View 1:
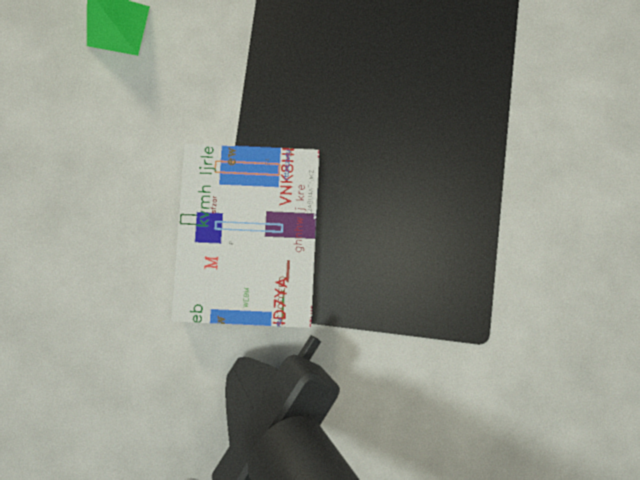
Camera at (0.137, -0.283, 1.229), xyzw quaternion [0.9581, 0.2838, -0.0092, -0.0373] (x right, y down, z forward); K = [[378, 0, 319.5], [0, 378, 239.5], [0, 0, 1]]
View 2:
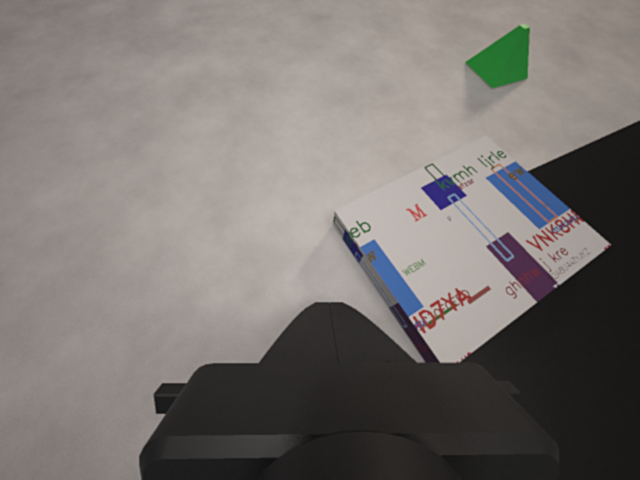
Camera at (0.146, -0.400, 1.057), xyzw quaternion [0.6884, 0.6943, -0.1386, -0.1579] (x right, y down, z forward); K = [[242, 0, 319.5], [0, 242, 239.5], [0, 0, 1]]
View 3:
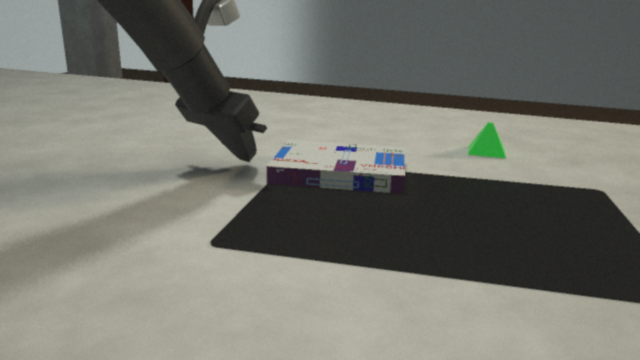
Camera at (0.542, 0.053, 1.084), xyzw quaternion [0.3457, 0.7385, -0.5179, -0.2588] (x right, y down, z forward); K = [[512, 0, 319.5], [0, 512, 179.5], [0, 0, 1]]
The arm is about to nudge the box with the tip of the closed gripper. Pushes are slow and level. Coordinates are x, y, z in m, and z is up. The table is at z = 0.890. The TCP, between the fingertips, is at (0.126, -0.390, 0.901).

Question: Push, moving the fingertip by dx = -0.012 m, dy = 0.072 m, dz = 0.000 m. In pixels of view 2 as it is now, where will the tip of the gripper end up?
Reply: (438, 294)

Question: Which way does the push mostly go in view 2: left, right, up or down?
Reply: right

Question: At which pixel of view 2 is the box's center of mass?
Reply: (462, 233)

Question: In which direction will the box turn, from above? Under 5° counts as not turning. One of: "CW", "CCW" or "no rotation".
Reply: CCW
